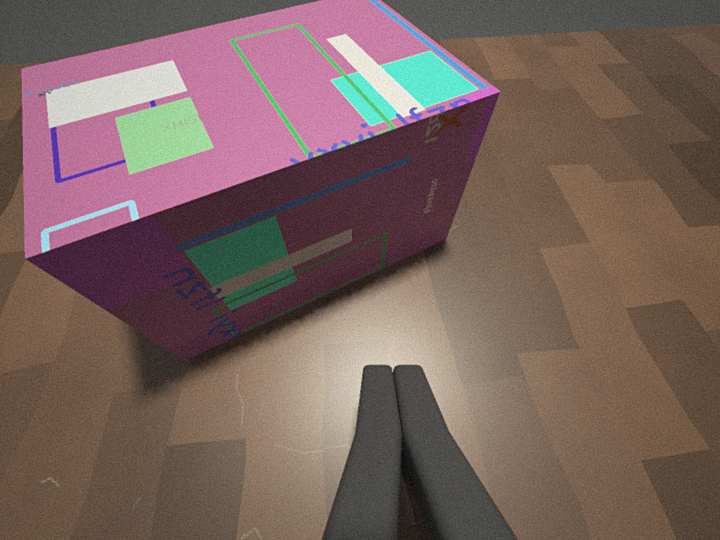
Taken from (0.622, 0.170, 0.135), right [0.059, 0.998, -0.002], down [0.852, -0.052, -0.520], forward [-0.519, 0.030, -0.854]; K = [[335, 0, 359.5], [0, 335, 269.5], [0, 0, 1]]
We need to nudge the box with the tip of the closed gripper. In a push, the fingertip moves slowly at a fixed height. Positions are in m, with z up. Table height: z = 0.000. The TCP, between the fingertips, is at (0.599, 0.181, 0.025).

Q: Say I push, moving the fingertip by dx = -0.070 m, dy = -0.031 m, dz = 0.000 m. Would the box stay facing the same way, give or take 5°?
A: Yes

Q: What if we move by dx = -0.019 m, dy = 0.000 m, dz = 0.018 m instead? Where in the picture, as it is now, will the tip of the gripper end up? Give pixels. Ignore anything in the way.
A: (390, 308)

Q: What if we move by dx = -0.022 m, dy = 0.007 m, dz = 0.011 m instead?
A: (409, 306)
